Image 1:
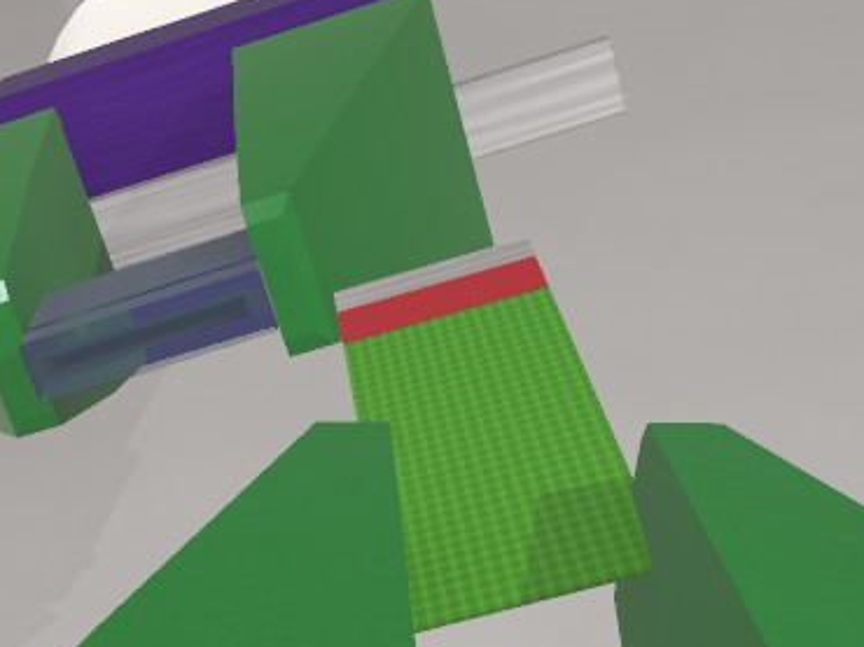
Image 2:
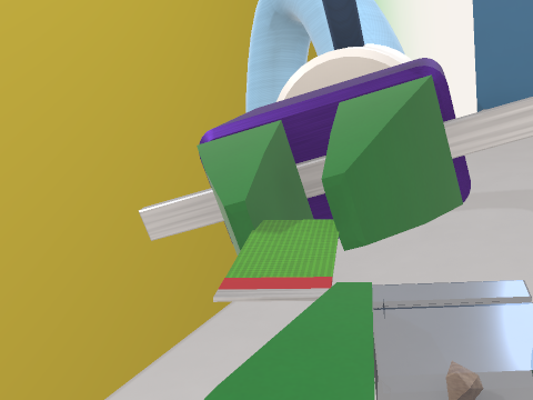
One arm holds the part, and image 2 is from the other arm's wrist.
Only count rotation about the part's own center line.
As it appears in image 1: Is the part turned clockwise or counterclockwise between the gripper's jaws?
counterclockwise
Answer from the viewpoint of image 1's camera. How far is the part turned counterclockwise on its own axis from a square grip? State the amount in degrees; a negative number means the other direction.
16
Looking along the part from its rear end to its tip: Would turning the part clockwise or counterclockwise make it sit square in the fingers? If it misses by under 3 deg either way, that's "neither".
clockwise
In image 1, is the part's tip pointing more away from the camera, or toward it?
away
